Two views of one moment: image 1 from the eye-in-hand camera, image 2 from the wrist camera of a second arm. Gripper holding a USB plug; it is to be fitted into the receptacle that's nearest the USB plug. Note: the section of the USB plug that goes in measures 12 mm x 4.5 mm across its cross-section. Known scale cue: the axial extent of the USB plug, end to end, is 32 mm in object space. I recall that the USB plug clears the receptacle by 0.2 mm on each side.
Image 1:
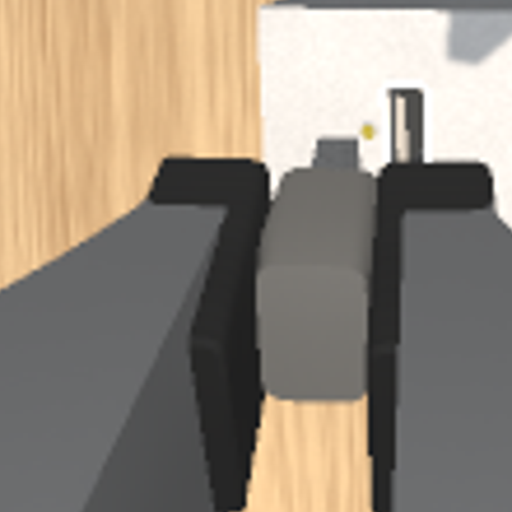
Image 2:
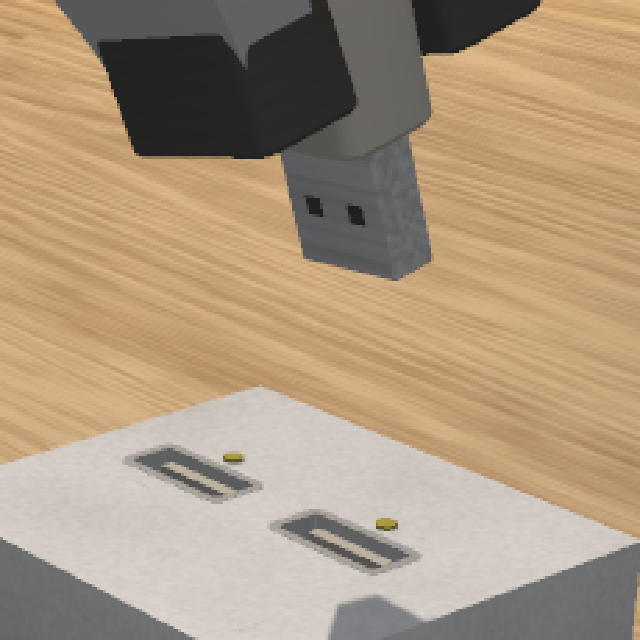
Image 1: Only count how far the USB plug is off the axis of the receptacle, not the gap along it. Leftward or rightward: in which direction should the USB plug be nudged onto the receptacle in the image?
Rightward

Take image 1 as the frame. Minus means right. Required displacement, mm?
-0.7 mm

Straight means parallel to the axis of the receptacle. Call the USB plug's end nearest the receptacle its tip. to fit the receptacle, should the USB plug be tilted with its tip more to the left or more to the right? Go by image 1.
right

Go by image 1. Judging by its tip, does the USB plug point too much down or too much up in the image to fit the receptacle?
up
